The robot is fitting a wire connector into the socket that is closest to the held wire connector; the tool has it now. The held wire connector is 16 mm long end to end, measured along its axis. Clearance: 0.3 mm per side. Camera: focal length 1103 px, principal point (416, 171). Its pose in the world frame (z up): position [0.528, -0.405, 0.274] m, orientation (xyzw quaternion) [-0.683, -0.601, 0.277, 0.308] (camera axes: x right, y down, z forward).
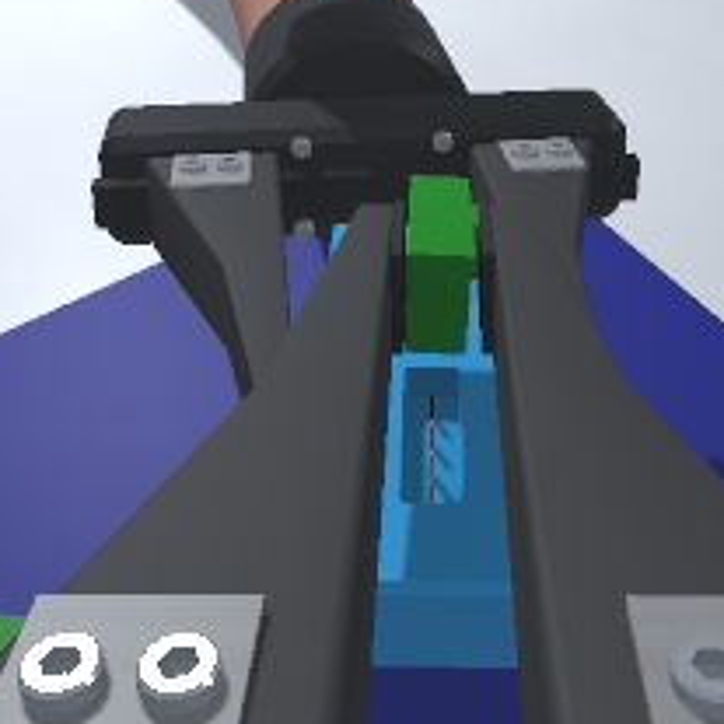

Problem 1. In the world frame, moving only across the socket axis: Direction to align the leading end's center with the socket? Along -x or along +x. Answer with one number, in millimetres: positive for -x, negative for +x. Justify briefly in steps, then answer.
Move right ≈ 0.0 mm, along [0.15, 0.99, -0.01]
Move to the far side ≈ -10.8 mm, along [-0.98, 0.15, -0.16]
x: 0.0 × 0.15 + -10.8 × -0.98 = 10.6 mm
So: -10.6

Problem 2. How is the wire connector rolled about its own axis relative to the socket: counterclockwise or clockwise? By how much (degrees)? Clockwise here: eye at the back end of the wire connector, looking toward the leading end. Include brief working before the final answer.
Across its leading end, its midline runs from (406, 307) to (463, 309)
Matched to the socket, that would run from (406, 307) to (463, 309)
So it's rolled about 0°
So: 0°

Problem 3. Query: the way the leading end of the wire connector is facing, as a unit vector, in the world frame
[0.33, -0.10, -0.94]

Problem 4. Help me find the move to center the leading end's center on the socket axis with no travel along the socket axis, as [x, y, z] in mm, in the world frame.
[10.5, -1.6, 1.7]

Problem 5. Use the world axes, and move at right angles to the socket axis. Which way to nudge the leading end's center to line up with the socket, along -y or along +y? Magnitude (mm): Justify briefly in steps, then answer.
Move right ≈ 0.0 mm, along [0.15, 0.99, -0.01]
Move to the far side ≈ -10.8 mm, along [-0.98, 0.15, -0.16]
y: 0.0 × 0.99 + -10.8 × 0.15 = -1.6 mm
So: -y, 1.6 mm

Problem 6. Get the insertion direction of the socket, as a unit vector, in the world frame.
[0.15, -0.04, -0.99]

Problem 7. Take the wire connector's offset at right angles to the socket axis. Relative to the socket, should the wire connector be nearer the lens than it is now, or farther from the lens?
Nearer

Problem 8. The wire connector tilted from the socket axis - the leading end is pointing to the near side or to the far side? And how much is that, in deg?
near side, 11°

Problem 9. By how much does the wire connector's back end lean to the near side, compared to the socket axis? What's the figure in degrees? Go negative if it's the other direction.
-11
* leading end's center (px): (434, 308)
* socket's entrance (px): (432, 430)
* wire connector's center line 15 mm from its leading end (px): (440, 216)
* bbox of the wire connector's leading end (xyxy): [404, 267, 466, 356]
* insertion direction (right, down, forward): [-0.01, 0.85, 0.53]
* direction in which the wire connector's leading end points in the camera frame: [-0.05, 0.93, 0.36]
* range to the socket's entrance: 16.7 cm
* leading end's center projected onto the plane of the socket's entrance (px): (433, 380)
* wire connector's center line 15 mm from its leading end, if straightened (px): (436, 225)
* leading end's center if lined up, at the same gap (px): (433, 357)
